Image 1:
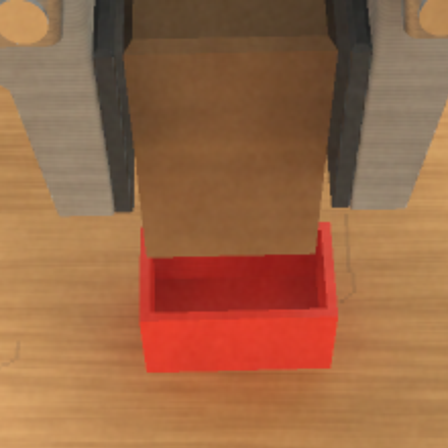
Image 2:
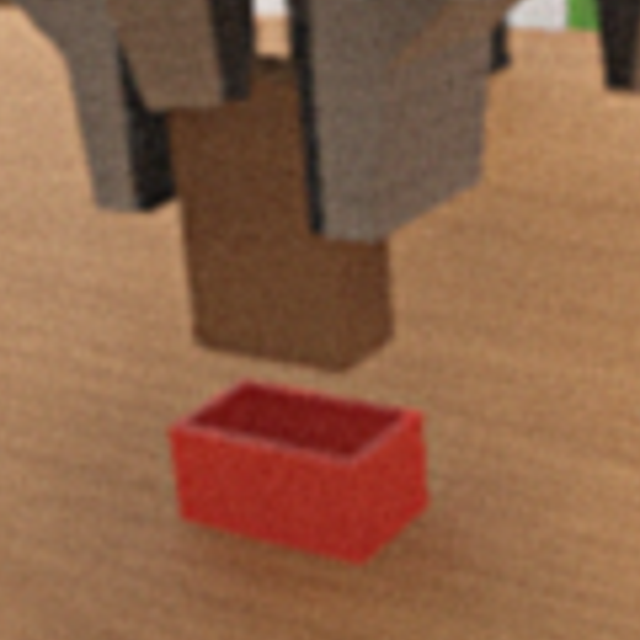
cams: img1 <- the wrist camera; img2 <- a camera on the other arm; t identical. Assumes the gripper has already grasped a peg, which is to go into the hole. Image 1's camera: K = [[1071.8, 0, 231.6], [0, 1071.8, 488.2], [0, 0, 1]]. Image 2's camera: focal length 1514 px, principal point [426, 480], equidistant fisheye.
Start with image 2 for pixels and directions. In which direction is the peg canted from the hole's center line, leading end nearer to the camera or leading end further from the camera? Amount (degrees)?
0°
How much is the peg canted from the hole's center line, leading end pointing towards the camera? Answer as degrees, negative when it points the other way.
0
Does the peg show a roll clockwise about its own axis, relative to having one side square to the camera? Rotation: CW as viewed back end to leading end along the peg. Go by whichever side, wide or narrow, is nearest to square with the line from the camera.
Yes
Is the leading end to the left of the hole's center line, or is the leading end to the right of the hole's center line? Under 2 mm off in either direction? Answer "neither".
neither
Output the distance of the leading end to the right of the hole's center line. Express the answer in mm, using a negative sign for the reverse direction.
0.8
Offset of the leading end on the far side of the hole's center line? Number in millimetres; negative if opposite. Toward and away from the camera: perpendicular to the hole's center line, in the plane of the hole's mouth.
-0.5
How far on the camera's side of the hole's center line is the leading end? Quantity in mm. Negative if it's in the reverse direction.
0.5
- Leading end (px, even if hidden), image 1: [229, 227]
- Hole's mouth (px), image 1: [237, 270]
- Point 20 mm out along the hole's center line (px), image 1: [237, 169]
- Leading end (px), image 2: [294, 348]
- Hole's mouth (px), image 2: [294, 418]
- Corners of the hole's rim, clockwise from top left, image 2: [182, 423], [245, 382], [408, 413], [349, 459]
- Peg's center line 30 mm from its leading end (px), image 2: [272, 101]
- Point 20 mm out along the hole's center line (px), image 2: [279, 262]
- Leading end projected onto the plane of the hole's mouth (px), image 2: [301, 419]
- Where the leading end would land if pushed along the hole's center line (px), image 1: [230, 271]
